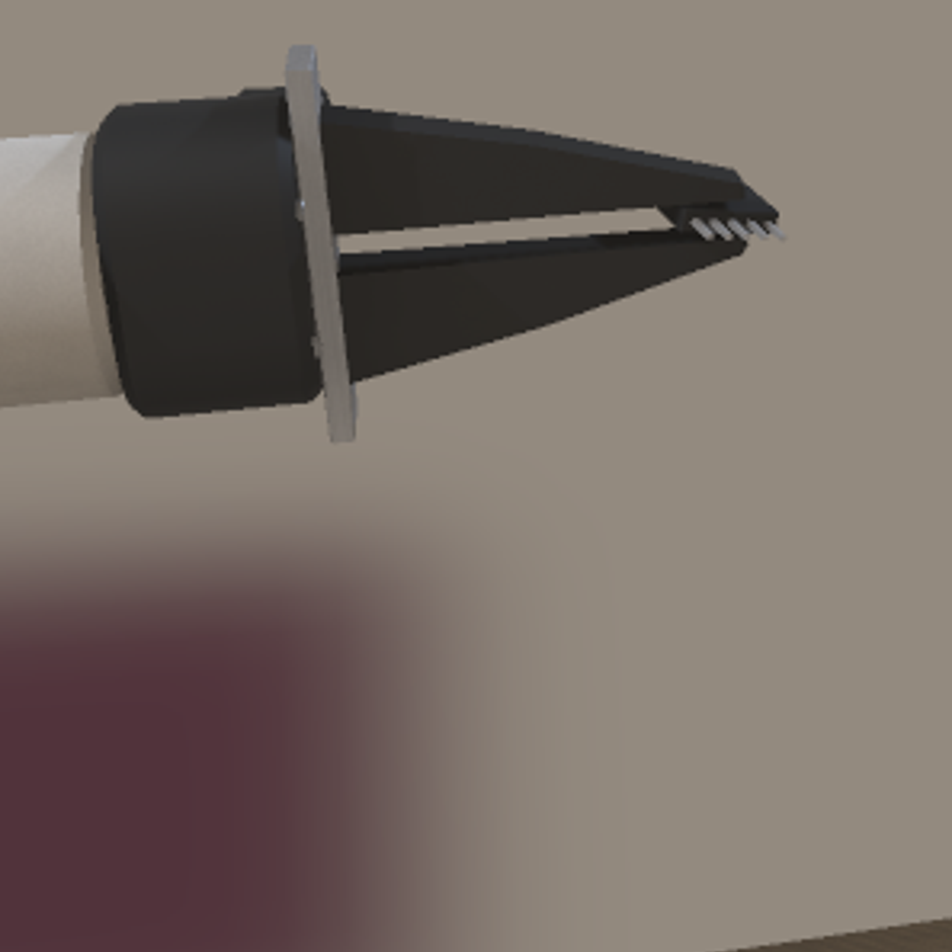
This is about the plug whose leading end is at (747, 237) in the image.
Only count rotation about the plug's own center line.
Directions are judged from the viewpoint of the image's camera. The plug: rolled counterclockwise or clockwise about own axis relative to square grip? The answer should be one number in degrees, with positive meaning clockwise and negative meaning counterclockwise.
13
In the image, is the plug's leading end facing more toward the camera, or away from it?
Toward
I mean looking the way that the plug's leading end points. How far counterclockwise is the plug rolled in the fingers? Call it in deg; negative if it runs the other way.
13
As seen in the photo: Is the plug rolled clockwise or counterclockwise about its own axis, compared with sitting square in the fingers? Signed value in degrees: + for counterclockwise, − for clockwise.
-13
